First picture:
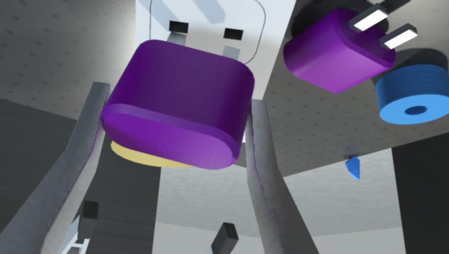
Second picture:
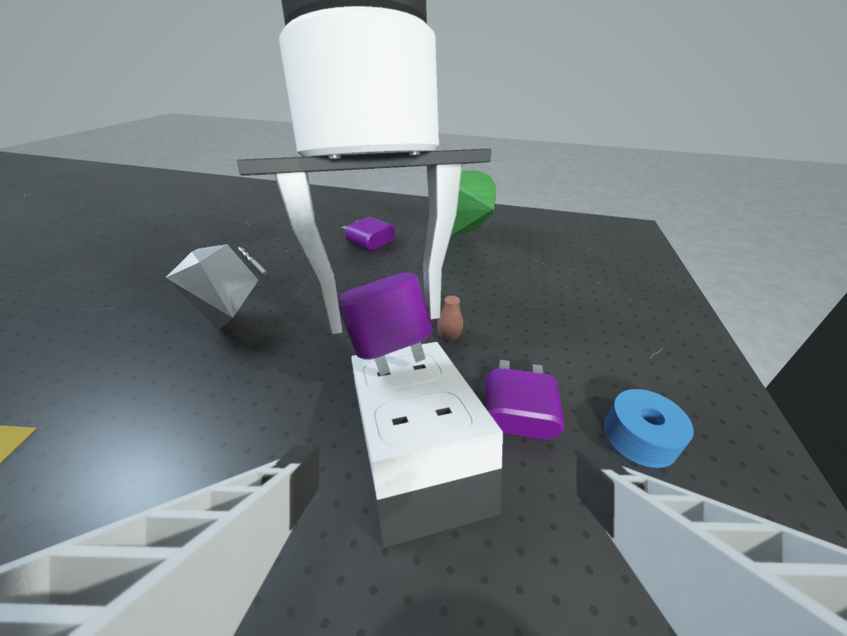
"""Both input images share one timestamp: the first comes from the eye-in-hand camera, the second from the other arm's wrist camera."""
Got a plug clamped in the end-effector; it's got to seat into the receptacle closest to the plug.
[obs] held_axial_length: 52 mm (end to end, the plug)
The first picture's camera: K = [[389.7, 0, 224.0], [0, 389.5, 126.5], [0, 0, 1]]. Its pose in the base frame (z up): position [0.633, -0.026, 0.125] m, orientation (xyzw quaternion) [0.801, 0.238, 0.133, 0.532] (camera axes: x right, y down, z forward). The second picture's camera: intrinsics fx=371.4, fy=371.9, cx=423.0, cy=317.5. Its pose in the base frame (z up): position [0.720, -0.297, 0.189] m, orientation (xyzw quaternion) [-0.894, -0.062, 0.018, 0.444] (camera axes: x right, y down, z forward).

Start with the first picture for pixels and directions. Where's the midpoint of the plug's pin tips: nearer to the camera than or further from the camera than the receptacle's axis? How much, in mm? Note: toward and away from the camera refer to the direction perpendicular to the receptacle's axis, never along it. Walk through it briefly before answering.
The first picture: tip at (205, 43), receptacle at (206, 30)
The second picture: tip at (402, 366), receptacle at (401, 370)
Let g be the gap along the axis, d the offset away from the first picture's camera, and s the offset to the right in the first picture
s ≈ -0.1 mm
In the first picture it looks 5.0 mm out along the axis: 0.6 g + 0.8 d = 5.0
In the second picture it looks 2.2 mm out along the axis: 0.87 g - 0.48 d + 0.13 s = 2.2
Solving: g = 4.2 mm, d = 3.1 mm
=> further, 3.1 mm
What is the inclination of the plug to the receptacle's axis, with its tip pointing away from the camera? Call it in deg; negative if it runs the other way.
1
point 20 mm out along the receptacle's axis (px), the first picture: (204, 64)
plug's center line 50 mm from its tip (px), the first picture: (169, 138)
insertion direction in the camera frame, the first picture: [0.00, -0.77, 0.63]
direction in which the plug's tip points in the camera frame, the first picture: [0.20, -0.74, 0.64]
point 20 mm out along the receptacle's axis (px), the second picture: (399, 340)
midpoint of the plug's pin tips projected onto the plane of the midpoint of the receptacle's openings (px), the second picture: (403, 372)
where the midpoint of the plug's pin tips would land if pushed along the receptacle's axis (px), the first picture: (205, 36)
